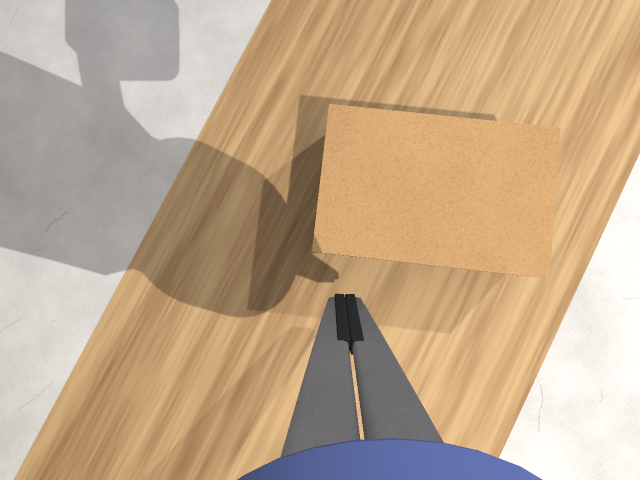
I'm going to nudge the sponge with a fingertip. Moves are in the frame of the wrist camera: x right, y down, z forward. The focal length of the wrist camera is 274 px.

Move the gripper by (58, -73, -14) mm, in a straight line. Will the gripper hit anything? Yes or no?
Yes

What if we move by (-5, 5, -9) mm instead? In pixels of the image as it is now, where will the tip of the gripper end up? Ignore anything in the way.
(334, 314)
